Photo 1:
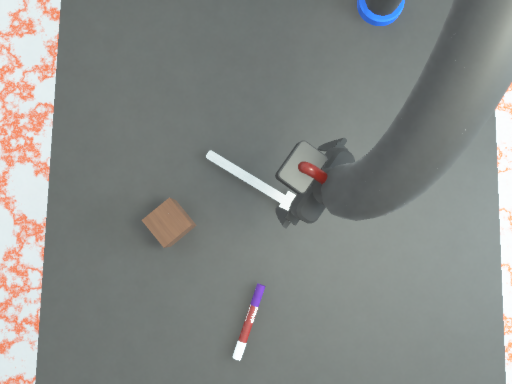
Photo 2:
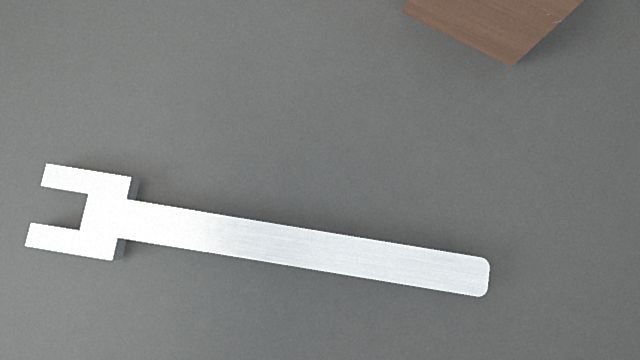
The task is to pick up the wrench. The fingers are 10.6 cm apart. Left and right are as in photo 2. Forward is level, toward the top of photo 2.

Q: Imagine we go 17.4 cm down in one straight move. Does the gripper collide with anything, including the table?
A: Yes
